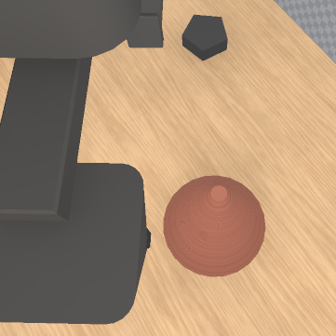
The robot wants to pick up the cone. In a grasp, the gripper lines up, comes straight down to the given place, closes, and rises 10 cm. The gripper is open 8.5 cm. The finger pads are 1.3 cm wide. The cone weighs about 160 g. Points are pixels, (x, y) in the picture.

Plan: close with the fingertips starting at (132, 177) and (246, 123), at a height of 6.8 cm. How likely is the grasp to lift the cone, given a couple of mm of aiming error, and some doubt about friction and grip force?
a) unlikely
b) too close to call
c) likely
a
